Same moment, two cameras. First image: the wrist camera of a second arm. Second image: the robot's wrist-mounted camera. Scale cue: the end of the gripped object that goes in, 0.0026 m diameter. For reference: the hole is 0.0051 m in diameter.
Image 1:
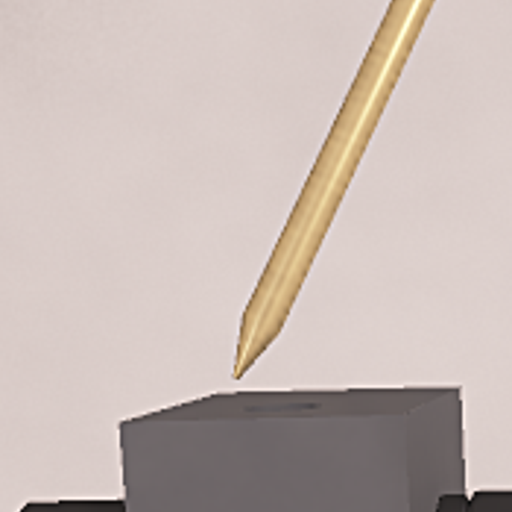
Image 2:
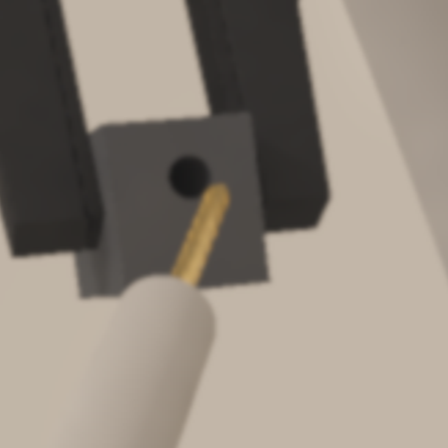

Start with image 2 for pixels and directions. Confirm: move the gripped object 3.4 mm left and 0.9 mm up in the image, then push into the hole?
No. Tilt the gripped object's rear end 20° right and 23° up in the image, pivoting on its leading end. Then make that move, and guide it straight in.
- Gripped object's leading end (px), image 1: (235, 378)
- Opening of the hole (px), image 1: (282, 407)
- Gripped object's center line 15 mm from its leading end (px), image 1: (330, 177)
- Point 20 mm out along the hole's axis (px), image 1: (261, 88)
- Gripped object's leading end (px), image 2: (222, 185)
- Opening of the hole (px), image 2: (190, 177)
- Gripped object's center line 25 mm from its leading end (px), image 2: (189, 266)
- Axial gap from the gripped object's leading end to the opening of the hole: 1.8 mm
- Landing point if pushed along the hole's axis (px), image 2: (219, 186)
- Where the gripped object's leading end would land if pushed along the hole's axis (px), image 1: (237, 406)
